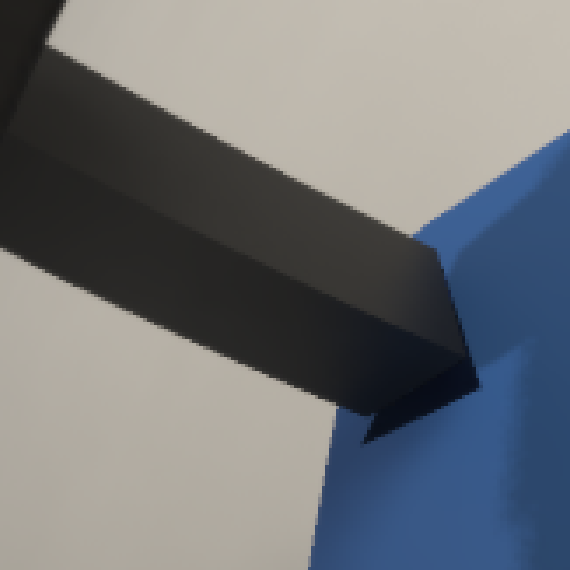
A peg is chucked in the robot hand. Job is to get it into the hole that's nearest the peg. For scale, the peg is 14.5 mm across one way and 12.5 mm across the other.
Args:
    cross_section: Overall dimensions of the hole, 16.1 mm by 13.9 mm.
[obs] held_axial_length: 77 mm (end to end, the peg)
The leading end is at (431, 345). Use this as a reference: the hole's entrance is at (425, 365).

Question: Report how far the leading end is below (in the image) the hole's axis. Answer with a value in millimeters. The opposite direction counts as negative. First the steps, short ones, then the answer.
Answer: Leading end at (431, 345), hole at (425, 365)
Gap along the axis ≈ 0.5 mm
Pushed straight in, it lands at (437, 348)
Its miss has a component of 20.6 px up in the image
Scale that way ≈ 12.94 px/mm
Offset = 20.6 / 12.94 = 1.6 mm
Answer: -1.6
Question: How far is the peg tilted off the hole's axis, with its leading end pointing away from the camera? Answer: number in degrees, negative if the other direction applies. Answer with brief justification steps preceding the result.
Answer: If it were straight, the peg would be seen about 63° from end-on
It's seen about 66° from end-on
Its back end leans 66 - 63 = 3° away from the camera, so its leading end points toward the camera
Answer: -3
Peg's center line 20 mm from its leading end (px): (196, 234)
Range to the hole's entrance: 10.0 cm
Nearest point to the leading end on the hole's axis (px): (420, 363)
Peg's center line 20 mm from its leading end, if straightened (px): (203, 228)
